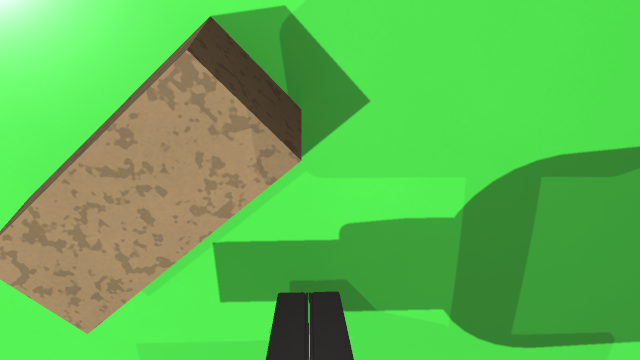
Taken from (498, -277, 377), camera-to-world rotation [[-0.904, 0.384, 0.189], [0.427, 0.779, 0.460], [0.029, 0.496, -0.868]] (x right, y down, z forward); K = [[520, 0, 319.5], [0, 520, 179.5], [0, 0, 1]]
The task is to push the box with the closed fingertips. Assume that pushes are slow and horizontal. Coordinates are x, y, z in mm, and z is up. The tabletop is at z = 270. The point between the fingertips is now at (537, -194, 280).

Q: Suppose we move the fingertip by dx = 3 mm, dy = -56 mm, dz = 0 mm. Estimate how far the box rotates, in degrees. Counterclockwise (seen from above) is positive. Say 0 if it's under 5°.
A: 40
